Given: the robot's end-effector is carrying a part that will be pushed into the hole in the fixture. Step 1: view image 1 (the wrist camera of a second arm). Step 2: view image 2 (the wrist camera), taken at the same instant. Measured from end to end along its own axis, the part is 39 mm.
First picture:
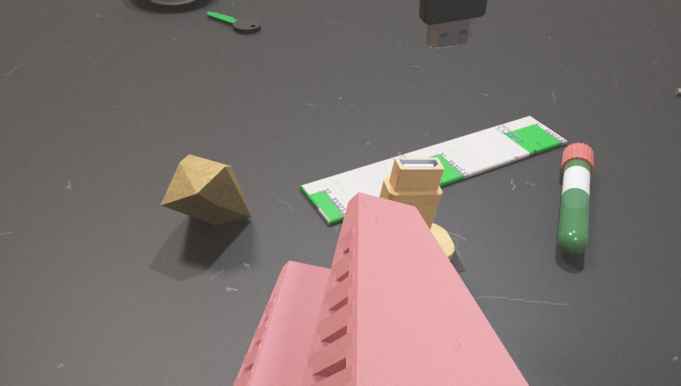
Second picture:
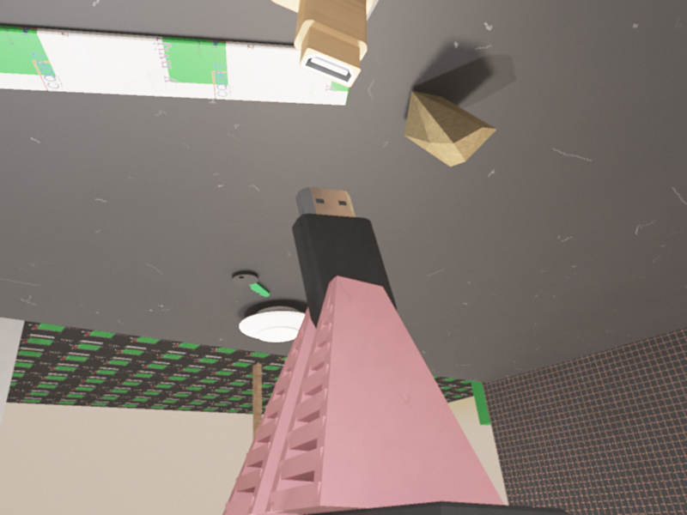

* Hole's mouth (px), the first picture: (419, 163)
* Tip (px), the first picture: (449, 42)
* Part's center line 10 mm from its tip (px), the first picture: (452, 12)
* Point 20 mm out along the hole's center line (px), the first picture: (433, 114)
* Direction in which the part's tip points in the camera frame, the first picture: [0.05, 0.72, 0.69]
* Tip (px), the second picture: (324, 193)
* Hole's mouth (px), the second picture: (329, 68)
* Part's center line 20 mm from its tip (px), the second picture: (341, 262)
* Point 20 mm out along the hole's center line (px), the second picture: (327, 117)
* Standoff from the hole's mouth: 45 mm
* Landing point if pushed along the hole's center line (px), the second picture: (330, 73)
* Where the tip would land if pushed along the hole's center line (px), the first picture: (416, 161)
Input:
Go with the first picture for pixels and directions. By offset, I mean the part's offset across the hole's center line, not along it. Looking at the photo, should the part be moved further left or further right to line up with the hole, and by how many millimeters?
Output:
Further right, 1 mm
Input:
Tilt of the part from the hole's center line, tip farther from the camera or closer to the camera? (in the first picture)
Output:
Farther
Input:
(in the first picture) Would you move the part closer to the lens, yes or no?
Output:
Yes
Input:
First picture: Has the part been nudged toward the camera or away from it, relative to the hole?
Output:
Away from it
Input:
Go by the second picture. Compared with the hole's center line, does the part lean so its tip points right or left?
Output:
Left
